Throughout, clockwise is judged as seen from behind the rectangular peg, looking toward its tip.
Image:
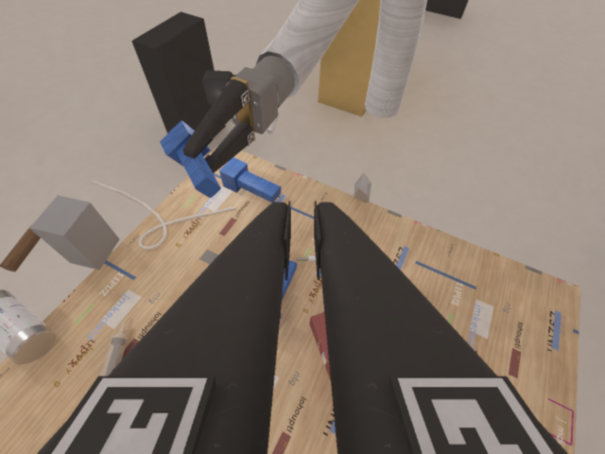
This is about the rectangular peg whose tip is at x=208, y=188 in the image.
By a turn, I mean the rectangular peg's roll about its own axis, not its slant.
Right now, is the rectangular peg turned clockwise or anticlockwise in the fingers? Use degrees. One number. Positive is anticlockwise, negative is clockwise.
-29
